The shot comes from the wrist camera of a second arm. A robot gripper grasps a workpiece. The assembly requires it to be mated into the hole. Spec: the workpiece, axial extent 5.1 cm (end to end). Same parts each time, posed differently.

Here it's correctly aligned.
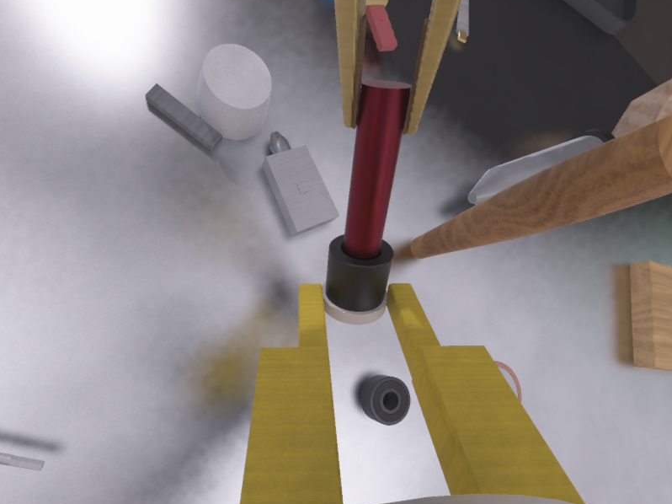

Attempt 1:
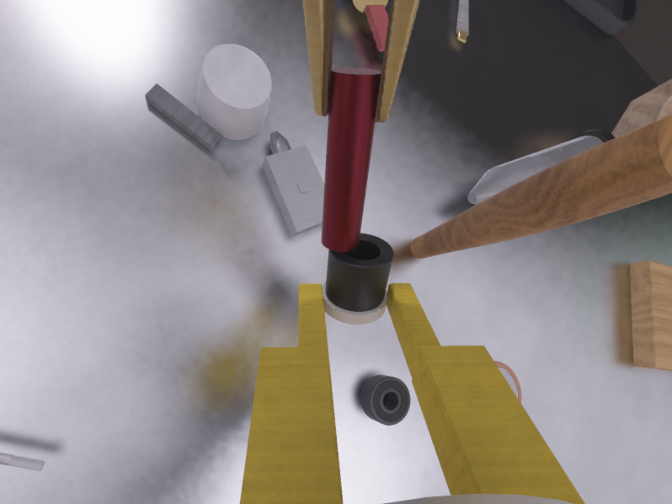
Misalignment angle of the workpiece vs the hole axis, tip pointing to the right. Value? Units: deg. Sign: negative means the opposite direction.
1
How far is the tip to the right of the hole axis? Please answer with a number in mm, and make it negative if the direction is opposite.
-7.9
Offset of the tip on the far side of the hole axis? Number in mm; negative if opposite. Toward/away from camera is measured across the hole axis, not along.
-2.0
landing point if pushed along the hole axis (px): (339, 248)

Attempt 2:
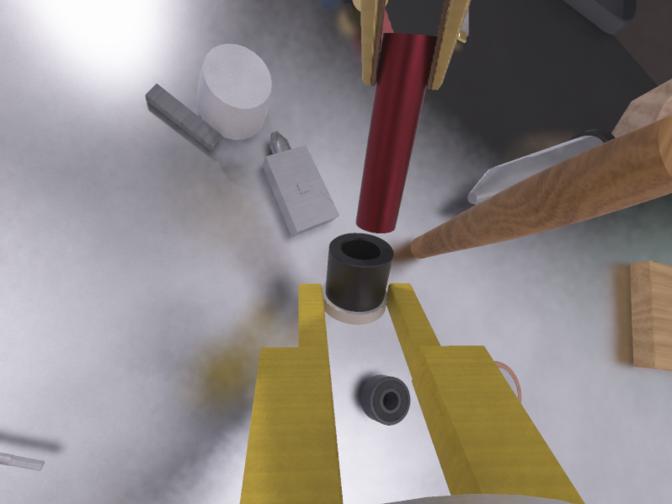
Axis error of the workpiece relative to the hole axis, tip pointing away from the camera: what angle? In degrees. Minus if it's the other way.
-3
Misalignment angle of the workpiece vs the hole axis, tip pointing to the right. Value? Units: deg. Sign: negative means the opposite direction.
0
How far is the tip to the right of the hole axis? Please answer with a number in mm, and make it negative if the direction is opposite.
3.5
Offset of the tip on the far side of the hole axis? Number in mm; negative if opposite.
-2.1
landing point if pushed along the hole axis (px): (370, 252)

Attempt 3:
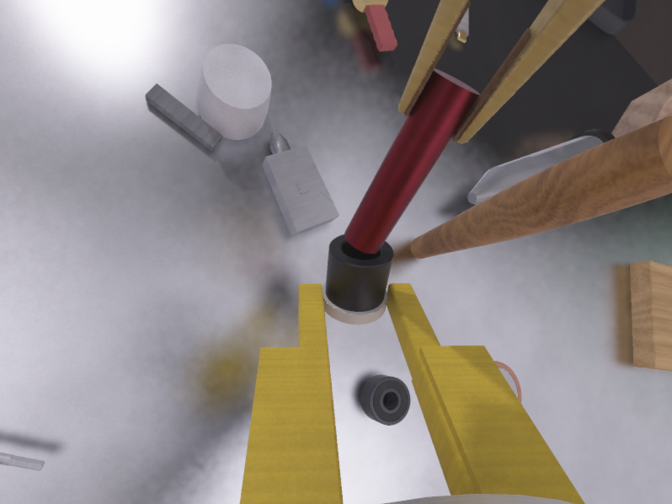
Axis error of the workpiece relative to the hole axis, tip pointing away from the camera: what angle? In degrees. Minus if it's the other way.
1
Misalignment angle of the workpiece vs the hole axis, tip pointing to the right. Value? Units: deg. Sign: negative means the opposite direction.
-19
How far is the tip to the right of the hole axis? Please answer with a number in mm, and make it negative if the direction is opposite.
-0.1
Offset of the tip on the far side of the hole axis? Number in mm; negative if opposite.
-4.1
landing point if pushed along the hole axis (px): (360, 254)

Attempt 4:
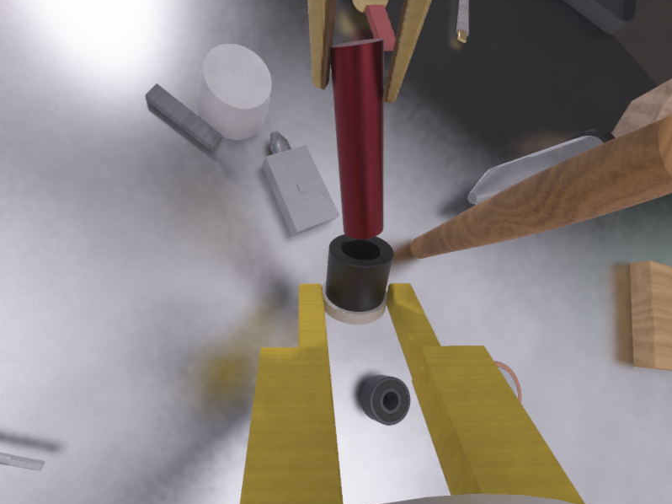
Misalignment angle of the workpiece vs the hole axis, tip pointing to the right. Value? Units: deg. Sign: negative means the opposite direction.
10
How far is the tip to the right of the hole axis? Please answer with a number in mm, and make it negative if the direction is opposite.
-0.4
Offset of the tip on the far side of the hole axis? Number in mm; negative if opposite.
-3.5
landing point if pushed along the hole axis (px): (359, 253)

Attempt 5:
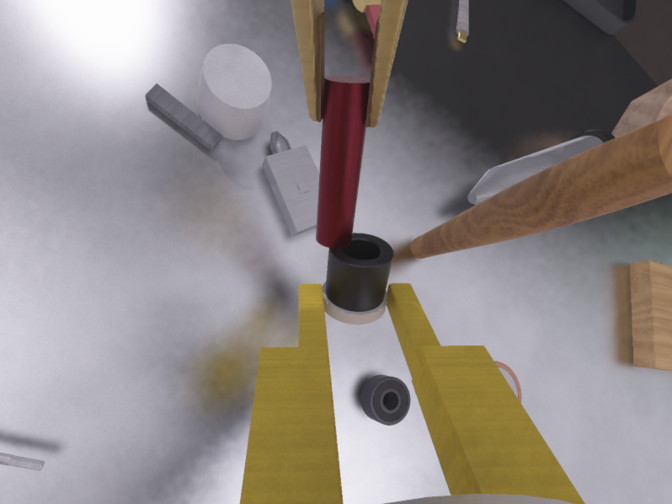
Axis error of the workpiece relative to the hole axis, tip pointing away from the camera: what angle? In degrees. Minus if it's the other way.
0
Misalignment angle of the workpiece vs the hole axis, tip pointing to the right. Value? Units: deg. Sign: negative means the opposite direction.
0
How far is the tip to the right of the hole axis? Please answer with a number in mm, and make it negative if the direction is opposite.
-10.5
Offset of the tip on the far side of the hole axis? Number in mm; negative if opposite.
4.3
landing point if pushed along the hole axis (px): (333, 239)

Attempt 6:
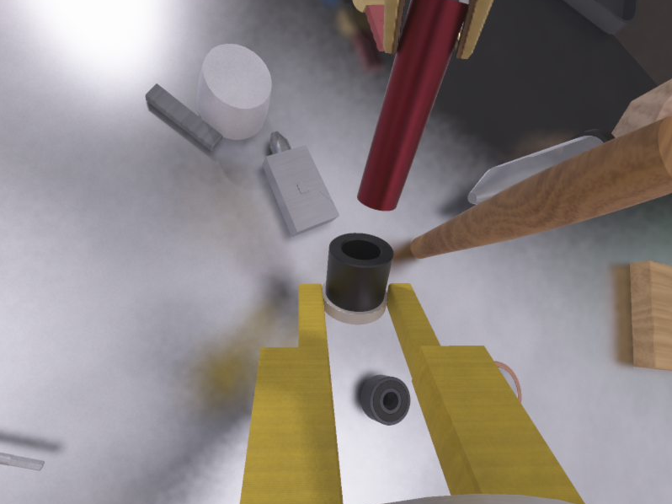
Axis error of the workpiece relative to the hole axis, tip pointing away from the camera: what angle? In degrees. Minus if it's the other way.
1
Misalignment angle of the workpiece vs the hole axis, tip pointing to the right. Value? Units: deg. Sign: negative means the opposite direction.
-8
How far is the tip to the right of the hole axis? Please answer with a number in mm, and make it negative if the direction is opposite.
2.6
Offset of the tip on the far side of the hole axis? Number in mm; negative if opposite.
-0.1
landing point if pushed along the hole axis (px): (368, 249)

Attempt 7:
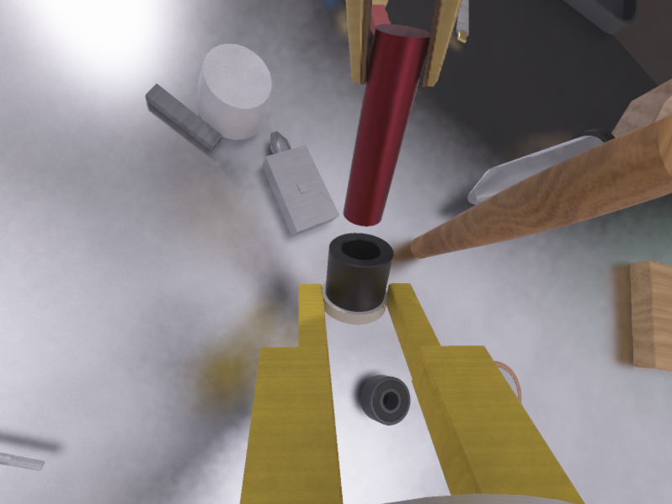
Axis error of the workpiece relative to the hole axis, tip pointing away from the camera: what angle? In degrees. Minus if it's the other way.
7
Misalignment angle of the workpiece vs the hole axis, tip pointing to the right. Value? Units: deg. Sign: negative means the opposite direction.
-4
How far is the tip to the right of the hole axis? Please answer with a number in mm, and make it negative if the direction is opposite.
-1.4
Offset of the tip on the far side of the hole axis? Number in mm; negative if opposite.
1.3
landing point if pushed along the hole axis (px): (357, 246)
